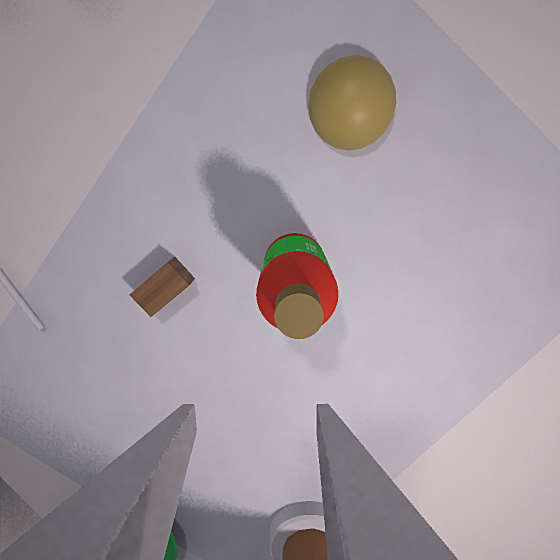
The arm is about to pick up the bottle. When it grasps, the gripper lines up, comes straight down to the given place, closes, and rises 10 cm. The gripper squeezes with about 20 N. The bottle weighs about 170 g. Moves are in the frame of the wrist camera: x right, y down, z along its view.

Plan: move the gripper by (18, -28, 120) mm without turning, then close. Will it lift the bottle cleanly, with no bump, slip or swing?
Yes
